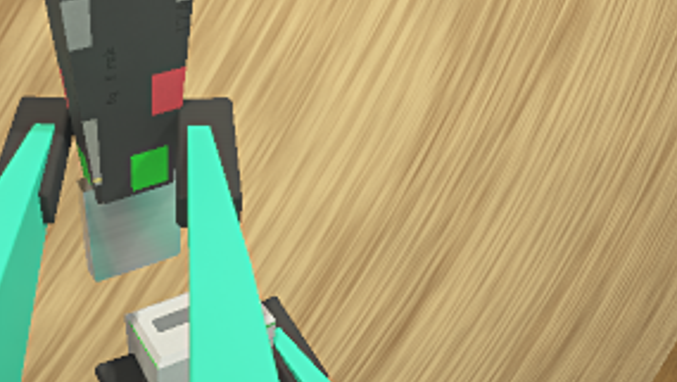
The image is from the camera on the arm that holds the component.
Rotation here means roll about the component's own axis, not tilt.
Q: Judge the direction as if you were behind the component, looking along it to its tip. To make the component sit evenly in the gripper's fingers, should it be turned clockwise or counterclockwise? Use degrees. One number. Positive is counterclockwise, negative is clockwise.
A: -27
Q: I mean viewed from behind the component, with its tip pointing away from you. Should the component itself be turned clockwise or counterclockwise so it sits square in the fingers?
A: clockwise
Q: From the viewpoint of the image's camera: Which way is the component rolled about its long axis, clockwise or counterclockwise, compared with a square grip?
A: counterclockwise
